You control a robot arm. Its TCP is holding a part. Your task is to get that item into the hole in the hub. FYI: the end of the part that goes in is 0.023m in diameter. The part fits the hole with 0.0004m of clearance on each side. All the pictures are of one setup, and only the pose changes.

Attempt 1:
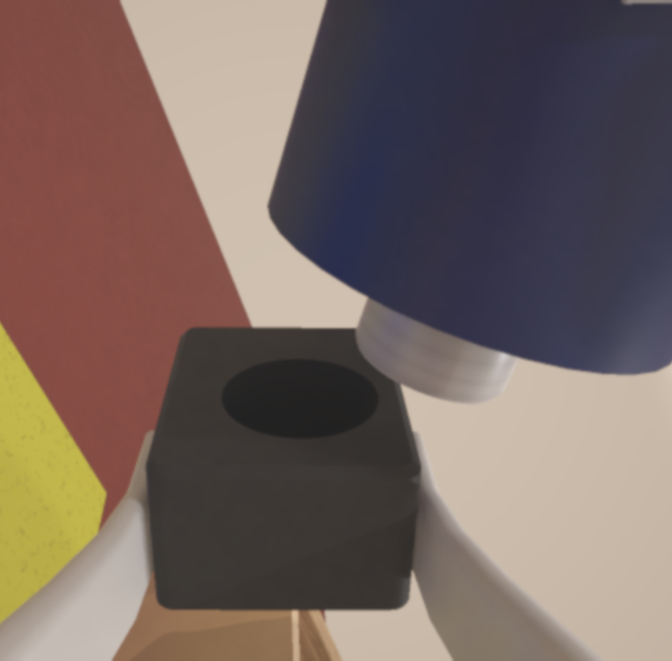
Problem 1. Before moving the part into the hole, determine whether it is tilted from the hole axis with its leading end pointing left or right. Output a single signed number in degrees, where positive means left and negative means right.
15.6

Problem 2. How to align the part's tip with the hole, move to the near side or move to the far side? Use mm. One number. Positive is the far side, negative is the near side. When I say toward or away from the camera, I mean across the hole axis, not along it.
0.2

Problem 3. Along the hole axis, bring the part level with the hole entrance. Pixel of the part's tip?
(424, 403)

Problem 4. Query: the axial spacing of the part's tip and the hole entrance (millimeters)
7.1 mm

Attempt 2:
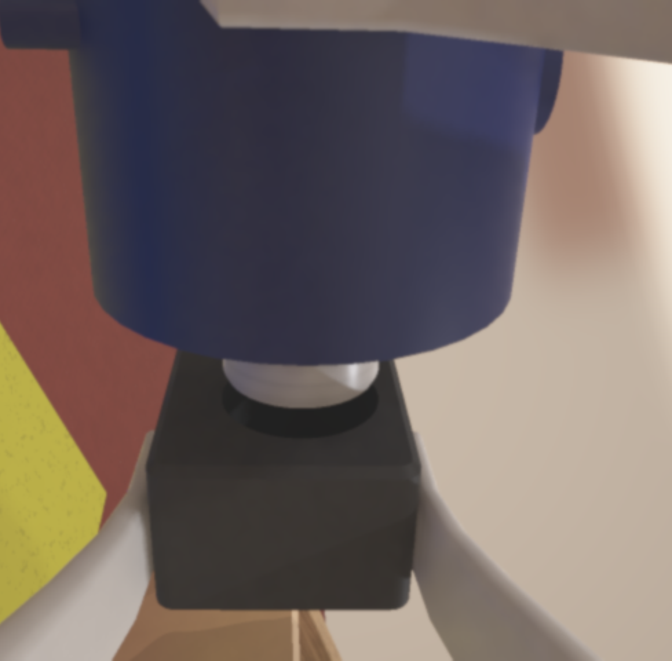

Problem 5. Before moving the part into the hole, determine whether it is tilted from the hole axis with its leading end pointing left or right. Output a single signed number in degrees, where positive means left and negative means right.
0.0

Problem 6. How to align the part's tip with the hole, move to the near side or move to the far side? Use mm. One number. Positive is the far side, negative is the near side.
0.0

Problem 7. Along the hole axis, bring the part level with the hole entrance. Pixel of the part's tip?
(300, 395)

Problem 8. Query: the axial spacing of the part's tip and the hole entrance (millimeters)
4.4 mm

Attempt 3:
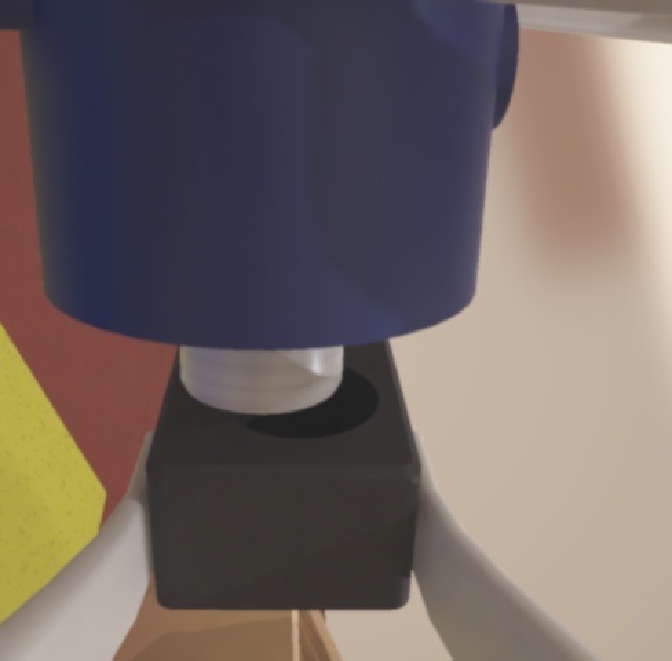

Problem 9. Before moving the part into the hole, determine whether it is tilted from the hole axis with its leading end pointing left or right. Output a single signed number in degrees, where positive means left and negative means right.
0.5

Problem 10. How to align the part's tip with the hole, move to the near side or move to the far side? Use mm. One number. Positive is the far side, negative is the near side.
4.3

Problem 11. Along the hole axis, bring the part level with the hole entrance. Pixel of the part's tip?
(261, 410)

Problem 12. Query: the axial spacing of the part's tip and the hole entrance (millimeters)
5.1 mm

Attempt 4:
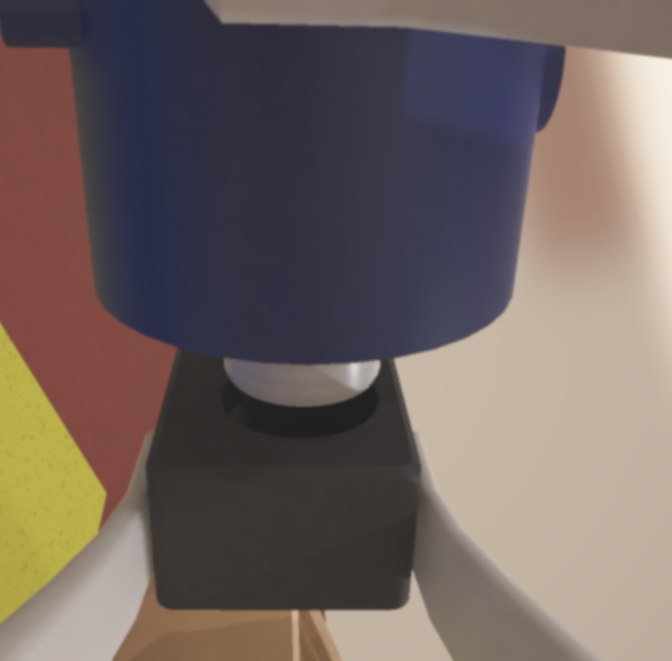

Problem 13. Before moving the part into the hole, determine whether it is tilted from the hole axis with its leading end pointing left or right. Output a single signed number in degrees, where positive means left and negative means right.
0.0

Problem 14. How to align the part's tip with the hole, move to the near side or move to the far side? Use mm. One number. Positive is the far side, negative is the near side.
-0.1

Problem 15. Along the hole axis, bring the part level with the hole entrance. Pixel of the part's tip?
(301, 395)

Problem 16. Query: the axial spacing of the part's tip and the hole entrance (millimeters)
4.6 mm

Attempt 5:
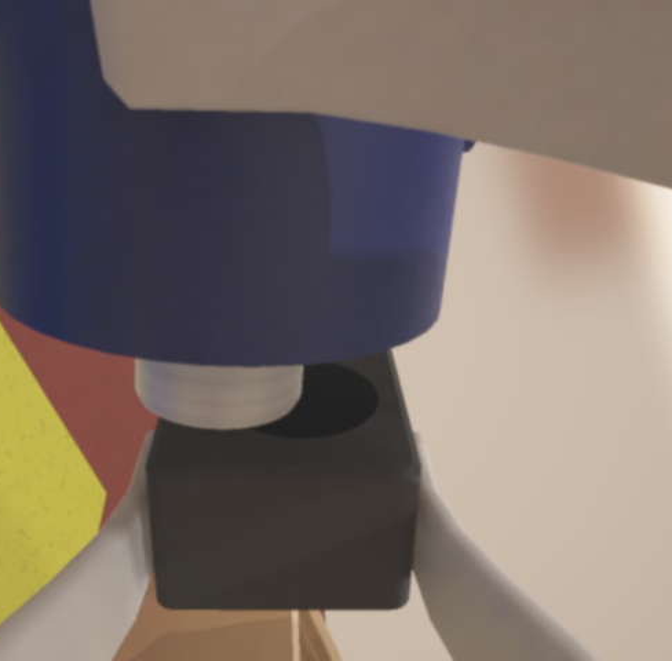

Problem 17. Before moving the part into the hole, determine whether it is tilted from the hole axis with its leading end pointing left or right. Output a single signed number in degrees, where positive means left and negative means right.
3.7

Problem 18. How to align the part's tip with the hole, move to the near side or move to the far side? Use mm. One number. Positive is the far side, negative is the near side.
7.5

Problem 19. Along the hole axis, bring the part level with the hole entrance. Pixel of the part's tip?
(219, 422)

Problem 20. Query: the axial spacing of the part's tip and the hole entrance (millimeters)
4.9 mm

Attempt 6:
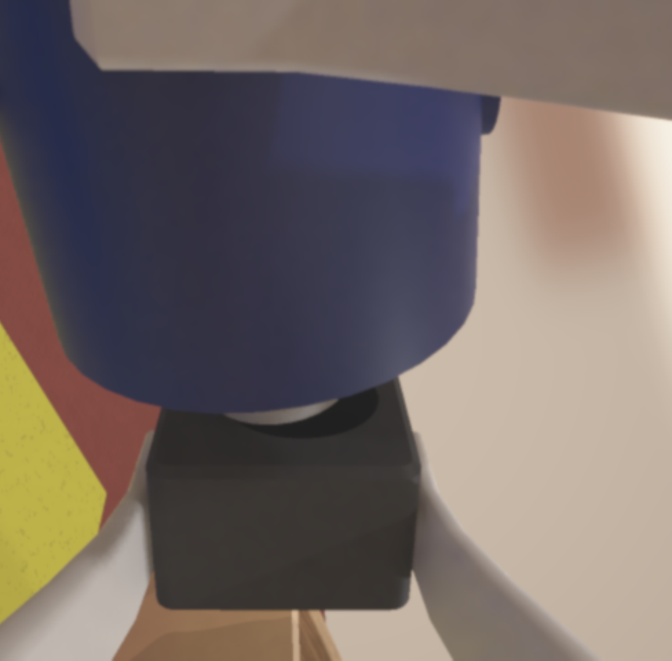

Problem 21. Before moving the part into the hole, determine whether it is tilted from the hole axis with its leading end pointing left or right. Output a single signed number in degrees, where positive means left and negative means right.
-5.9

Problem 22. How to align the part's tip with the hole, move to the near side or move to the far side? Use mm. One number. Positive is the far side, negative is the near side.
-0.3

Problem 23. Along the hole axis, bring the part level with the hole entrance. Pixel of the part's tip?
(277, 394)

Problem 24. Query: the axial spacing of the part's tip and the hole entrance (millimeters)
2.8 mm

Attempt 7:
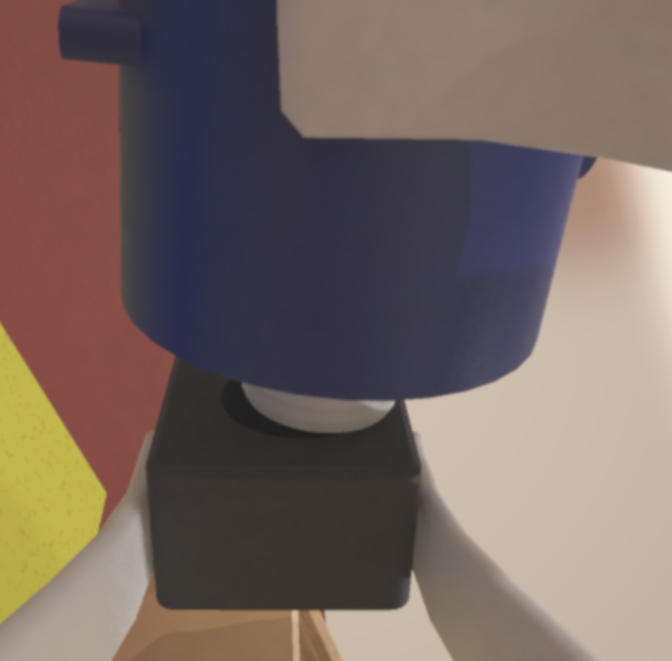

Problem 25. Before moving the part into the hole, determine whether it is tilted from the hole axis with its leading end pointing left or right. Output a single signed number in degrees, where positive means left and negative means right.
4.5

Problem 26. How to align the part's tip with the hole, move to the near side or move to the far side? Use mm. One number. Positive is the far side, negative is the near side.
1.2

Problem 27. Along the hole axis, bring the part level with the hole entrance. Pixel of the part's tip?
(317, 399)

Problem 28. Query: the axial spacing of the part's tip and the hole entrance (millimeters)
1.3 mm

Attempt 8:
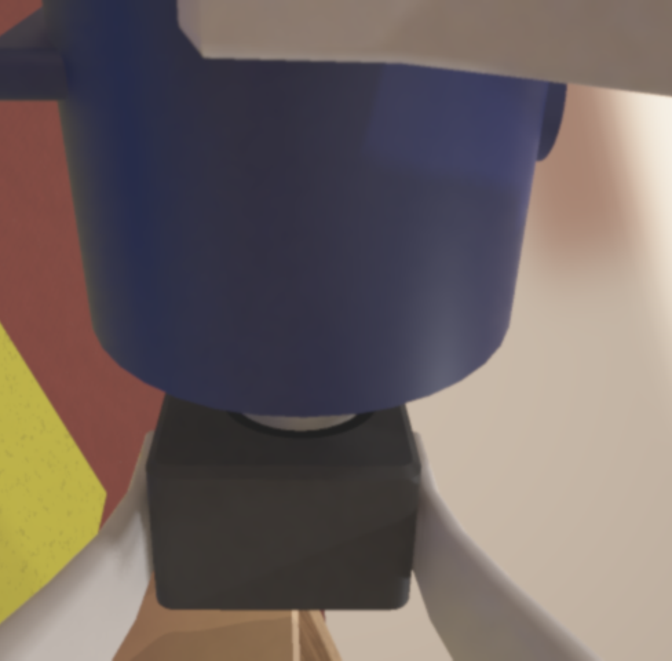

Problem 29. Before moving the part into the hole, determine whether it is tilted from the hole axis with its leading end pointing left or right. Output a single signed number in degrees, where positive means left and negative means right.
-0.6

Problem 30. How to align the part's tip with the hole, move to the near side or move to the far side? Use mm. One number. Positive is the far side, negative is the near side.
0.1

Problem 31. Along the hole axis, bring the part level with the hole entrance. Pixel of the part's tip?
(300, 395)

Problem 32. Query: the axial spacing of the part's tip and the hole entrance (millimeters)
1.9 mm
